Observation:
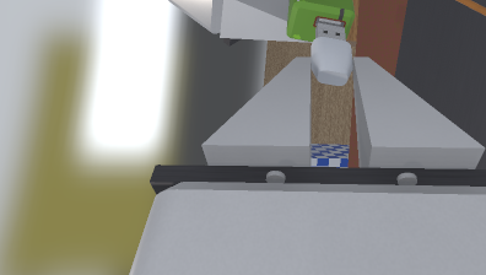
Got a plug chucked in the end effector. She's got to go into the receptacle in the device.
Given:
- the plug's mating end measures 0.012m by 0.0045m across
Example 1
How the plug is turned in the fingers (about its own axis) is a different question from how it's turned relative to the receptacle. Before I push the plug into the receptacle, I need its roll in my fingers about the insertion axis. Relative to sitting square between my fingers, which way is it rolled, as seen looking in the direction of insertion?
Clockwise
